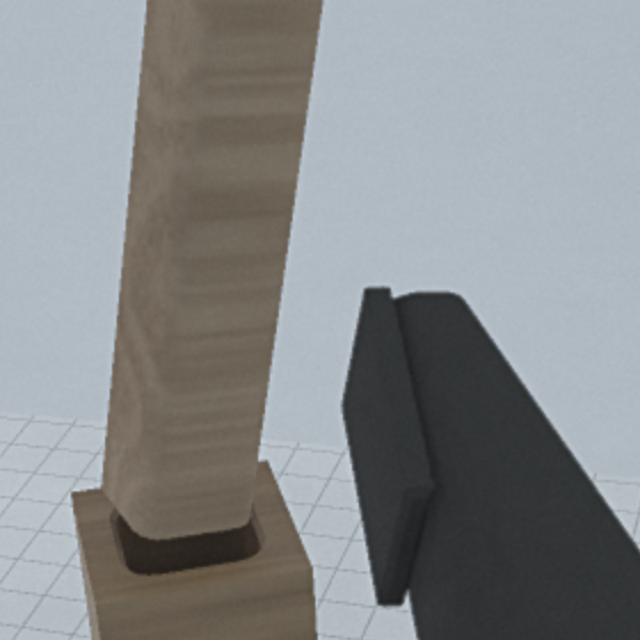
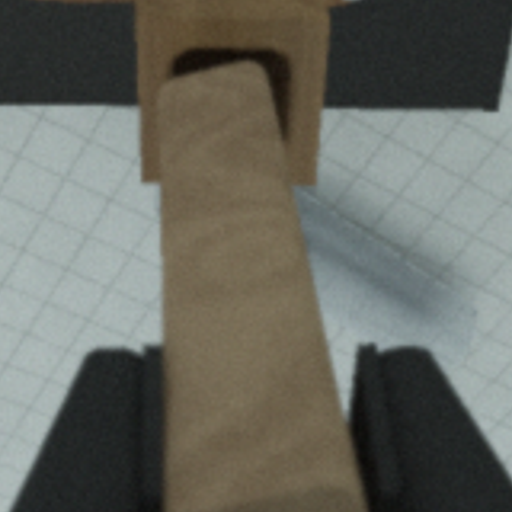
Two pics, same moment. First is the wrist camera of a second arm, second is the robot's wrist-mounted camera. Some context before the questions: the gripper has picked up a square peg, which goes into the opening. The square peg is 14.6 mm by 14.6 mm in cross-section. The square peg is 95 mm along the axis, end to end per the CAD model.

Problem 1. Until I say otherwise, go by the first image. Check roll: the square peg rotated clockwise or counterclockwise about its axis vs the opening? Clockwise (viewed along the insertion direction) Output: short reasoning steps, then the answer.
Across its tip, its midline runs from (120, 511) to (227, 496)
Matched to the opening, that would run from (116, 504) to (231, 504)
So it's rolled about 15° counterclockwise
So: Counterclockwise
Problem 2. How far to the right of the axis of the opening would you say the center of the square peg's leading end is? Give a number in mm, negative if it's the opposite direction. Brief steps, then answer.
Tip at (174, 504), opening at (186, 528)
Gap along the axis ≈ 2.7 mm
Pushed straight in, it lands at (176, 523)
Its miss has a component of 9.2 px left
Scale that way ≈ 8.5 px/mm
Offset = 9.2 / 8.5 = 1.1 mm
So: -1.1
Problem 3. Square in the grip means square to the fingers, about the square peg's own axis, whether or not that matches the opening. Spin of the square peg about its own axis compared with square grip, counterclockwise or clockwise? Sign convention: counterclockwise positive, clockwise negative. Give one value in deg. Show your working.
Across its tip, its midline runs from (120, 511) to (227, 496)
Square in the fingers, that would run from (116, 504) to (231, 504)
So it's rolled about 15° counterclockwise
So: 15
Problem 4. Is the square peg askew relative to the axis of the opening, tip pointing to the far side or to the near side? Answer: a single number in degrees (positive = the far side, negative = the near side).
-1
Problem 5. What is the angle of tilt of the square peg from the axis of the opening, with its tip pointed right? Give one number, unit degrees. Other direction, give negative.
-11
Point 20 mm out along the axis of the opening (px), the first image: (170, 378)
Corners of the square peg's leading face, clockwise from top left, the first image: (98, 482), (202, 468), (252, 526), (143, 542)
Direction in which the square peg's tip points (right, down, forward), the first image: [-0.10, 0.87, 0.49]
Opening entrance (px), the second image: (231, 105)
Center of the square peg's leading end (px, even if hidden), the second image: (221, 122)
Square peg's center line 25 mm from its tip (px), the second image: (230, 196)
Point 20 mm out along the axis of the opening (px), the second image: (238, 190)
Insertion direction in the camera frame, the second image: [-0.07, -0.72, 0.69]
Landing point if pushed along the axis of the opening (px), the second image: (220, 111)
